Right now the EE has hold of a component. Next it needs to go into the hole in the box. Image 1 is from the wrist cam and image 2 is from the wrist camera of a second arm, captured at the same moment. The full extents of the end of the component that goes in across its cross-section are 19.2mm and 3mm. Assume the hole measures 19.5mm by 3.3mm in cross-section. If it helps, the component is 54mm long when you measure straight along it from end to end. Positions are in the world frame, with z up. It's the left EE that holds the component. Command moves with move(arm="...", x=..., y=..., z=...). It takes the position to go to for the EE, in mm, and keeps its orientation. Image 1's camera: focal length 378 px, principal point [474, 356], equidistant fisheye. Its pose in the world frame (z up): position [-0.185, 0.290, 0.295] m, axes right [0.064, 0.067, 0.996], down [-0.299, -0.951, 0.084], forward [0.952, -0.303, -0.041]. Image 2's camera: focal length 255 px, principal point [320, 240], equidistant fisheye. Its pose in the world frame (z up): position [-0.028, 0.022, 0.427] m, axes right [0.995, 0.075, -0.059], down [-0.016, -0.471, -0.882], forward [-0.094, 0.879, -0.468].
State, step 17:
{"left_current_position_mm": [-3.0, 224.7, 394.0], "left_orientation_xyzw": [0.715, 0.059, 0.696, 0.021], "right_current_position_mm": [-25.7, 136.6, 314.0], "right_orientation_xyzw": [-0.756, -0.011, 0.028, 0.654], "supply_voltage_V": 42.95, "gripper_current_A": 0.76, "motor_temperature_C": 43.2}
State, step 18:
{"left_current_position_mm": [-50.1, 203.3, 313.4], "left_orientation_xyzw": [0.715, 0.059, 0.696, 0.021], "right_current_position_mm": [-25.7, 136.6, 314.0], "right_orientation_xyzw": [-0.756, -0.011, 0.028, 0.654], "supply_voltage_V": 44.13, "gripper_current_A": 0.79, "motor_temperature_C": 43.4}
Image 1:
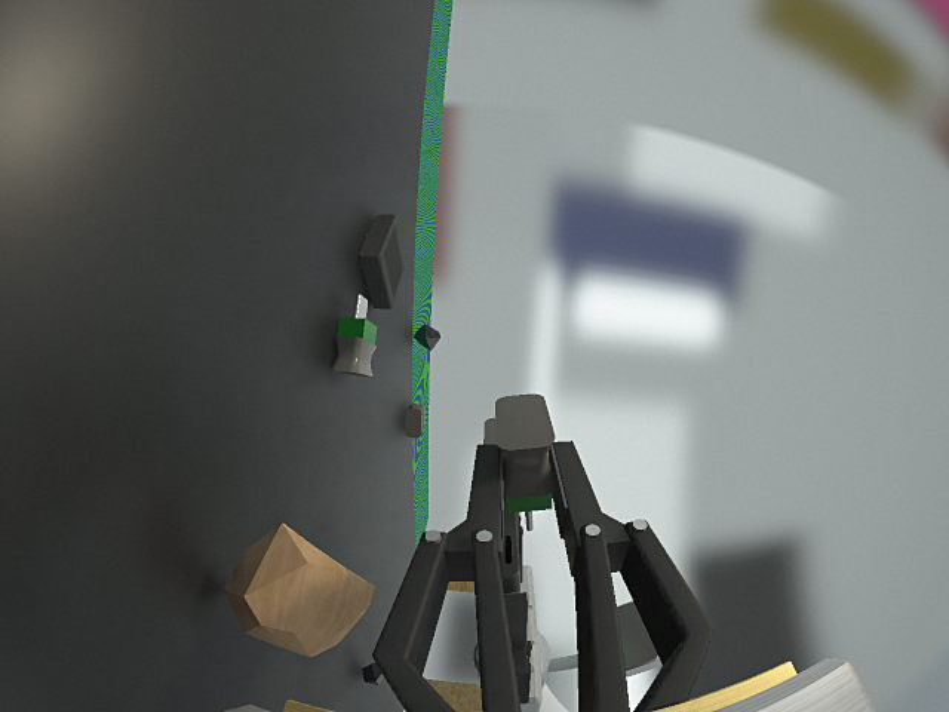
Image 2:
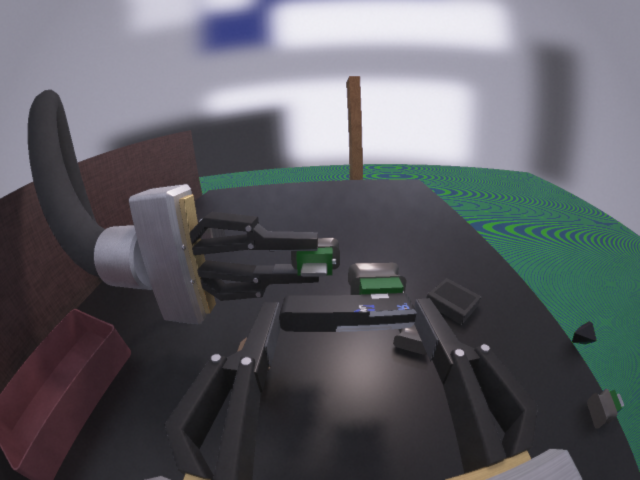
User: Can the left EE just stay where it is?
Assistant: move(arm="left", x=-50.1, y=203.3, z=313.4)
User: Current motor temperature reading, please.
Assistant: 43.4 C
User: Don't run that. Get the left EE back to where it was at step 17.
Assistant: move(arm="left", x=-3.0, y=224.7, z=394.0)
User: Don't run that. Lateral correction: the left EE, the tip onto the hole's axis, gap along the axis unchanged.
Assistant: move(arm="left", x=-52.3, y=201.8, z=303.5)
